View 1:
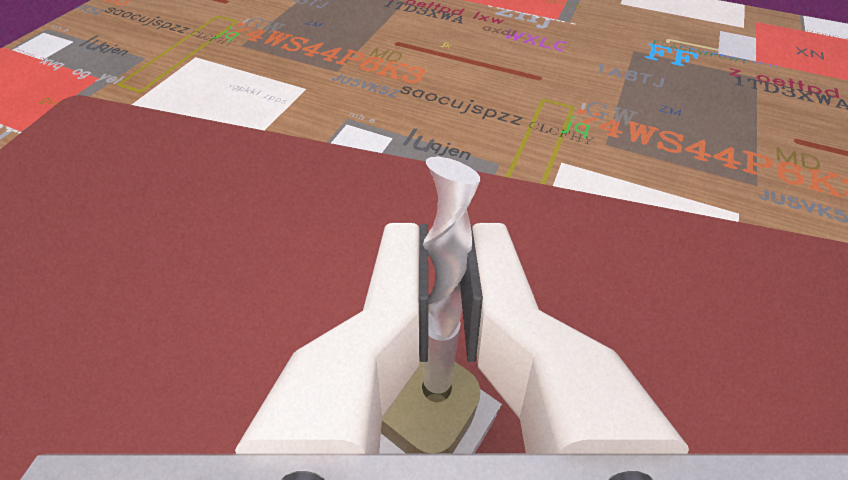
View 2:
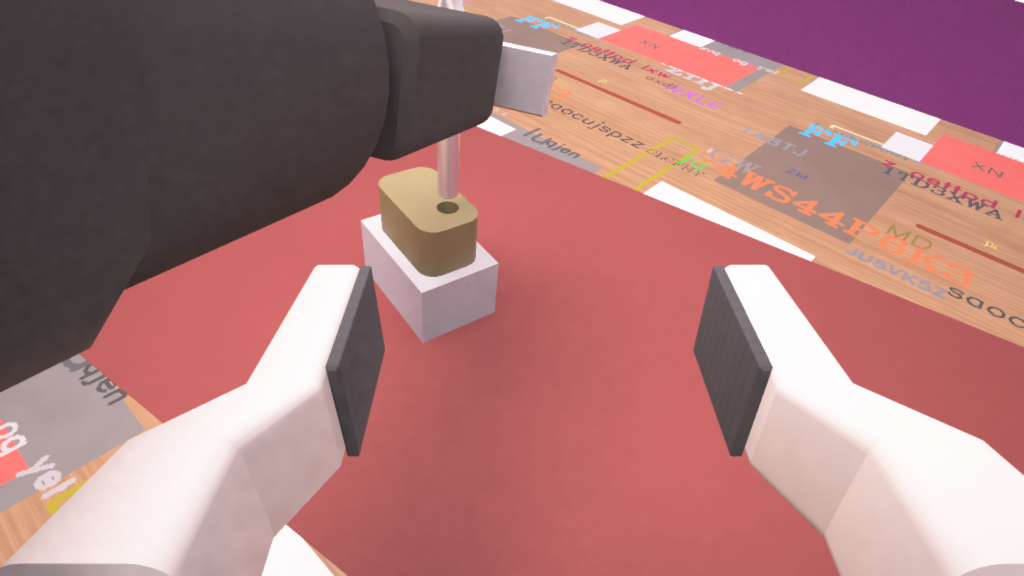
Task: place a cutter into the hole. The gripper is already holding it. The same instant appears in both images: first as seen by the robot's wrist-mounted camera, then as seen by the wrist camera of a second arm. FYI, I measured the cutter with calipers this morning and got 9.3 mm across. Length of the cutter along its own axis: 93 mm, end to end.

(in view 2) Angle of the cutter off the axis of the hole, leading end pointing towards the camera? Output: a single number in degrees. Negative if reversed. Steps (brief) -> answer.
Leading end at (447, 194)
20 mm back along its center line: (448, 153)
If it were straight, that would be at (448, 154)
The difference has a component of 0.1 px further from the camera
At about 1.22 px/mm, that's 0.1 / 1.22 = 0.1 mm
Its upper end leans asin(0.1 / 20) = 0° that way
=> 0

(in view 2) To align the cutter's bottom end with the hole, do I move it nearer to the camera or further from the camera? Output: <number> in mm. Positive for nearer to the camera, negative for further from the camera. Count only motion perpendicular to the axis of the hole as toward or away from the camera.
0.0
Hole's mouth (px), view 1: (436, 387)
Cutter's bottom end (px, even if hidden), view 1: (437, 380)
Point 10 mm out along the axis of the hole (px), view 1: (437, 376)
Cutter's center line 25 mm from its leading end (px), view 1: (439, 348)
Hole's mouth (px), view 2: (447, 207)
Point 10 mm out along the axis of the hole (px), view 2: (447, 188)
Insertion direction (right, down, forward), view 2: [-0.08, 0.74, 0.67]
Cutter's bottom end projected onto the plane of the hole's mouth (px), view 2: (447, 207)
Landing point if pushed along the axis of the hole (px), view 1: (437, 387)
